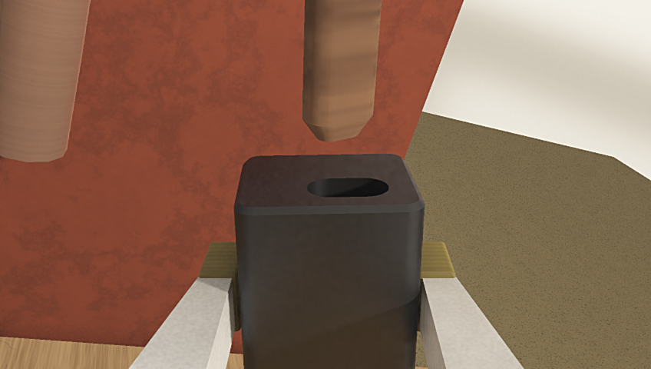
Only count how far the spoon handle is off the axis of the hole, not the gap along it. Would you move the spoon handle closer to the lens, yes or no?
No
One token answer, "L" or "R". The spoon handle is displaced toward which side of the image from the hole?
L
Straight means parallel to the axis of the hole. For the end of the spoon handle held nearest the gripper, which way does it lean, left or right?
right
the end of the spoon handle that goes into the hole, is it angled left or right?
left
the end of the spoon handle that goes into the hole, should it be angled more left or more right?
right
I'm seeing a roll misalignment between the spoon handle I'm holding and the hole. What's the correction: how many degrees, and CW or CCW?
30° CW
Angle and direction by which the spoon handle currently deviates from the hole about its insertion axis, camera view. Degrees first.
30° counterclockwise
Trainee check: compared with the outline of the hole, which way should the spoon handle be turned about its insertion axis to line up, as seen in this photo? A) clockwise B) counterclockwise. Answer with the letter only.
A
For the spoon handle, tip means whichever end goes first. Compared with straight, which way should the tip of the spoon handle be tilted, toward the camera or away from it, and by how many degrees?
Toward the camera, 5°
